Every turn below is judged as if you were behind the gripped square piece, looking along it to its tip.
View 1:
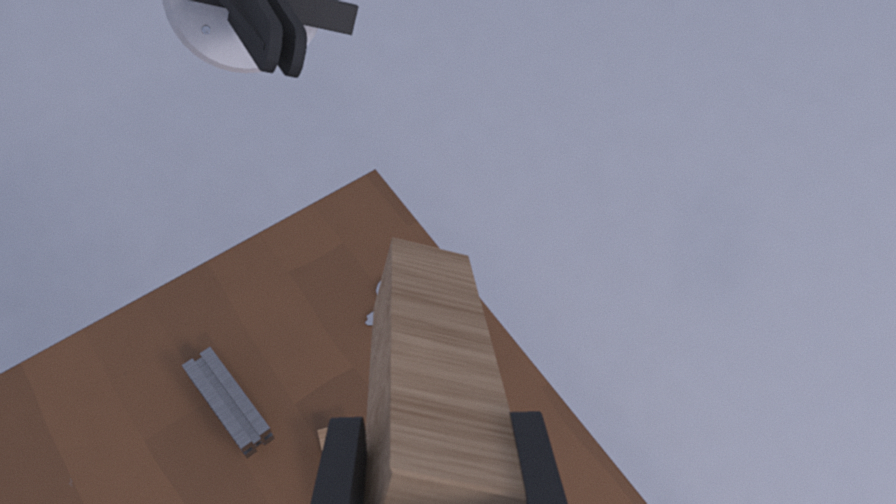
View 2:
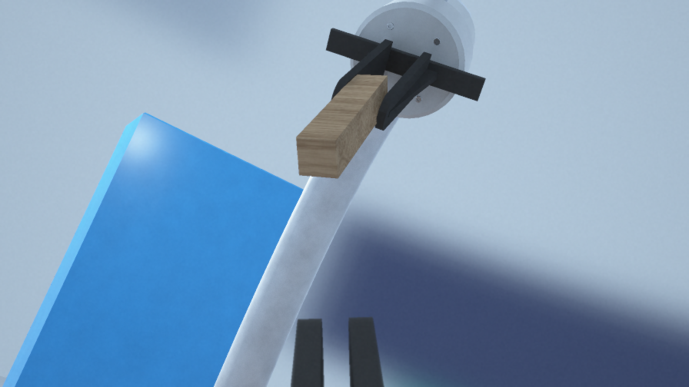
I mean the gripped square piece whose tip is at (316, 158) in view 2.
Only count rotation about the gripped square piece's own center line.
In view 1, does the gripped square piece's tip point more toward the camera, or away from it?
Away
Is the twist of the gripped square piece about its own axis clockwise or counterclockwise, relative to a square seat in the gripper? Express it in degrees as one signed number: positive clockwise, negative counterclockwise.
16.3
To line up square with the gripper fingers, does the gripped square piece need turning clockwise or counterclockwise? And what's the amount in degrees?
Counterclockwise, 16.3°
